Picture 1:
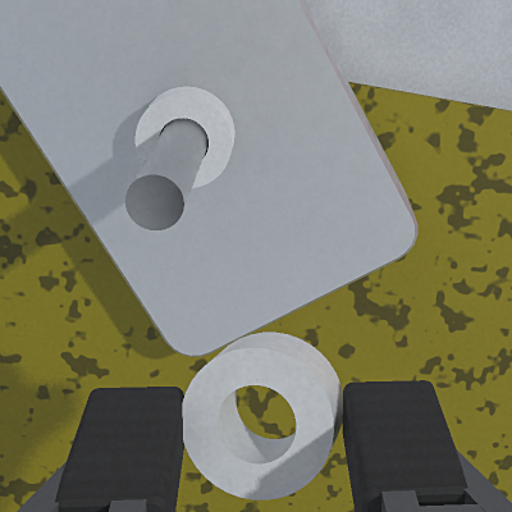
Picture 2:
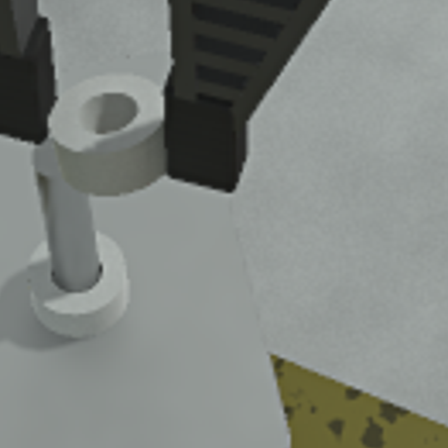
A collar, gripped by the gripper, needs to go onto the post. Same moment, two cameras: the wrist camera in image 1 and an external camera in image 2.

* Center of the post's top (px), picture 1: (154, 202)
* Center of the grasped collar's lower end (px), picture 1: (272, 402)
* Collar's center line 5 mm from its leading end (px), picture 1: (263, 415)
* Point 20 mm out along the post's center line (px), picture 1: (132, 250)
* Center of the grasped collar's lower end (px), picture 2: (117, 157)
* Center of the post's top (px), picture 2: (57, 156)
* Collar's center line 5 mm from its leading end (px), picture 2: (111, 131)
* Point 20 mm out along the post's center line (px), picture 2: (45, 86)
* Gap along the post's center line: 30.5 mm
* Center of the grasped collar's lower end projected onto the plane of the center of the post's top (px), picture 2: (131, 261)
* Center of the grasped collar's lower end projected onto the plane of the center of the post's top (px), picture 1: (277, 303)
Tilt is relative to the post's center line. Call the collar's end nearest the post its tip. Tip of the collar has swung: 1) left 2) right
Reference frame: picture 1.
2
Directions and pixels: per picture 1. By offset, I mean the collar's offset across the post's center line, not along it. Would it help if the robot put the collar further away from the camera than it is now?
No
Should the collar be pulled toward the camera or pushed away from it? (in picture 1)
pulled
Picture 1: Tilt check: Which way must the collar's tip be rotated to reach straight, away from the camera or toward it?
The tip must be rotated 10.0° toward the camera.
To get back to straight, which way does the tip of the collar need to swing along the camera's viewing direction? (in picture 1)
Toward the camera
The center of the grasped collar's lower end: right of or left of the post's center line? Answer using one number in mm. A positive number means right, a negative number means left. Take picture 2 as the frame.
9.2
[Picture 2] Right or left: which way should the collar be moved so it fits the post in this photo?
left
